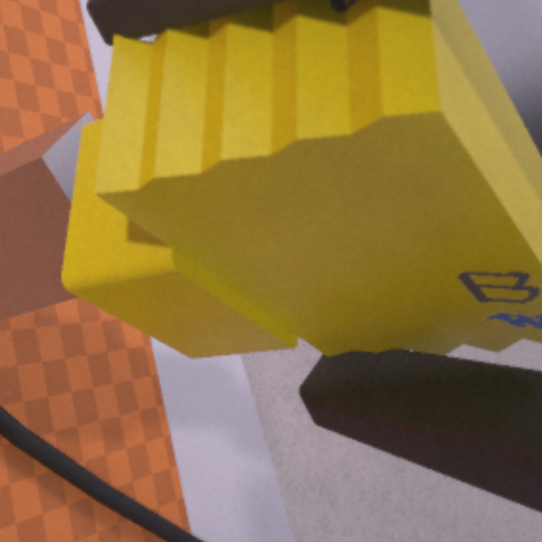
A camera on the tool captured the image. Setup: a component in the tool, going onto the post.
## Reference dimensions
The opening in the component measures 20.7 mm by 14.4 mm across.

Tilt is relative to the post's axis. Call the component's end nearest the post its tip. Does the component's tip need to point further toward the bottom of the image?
Yes

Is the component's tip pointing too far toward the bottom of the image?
No

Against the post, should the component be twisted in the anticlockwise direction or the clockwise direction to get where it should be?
clockwise

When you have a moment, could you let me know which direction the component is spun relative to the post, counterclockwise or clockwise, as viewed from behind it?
Counterclockwise

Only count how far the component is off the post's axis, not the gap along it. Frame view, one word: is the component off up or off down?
down

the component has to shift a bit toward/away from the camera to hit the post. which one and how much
away, 4.8 mm

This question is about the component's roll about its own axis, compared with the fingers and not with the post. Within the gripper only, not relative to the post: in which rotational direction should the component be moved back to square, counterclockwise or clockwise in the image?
Clockwise

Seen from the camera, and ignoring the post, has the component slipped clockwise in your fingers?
No

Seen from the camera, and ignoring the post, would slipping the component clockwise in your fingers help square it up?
Yes
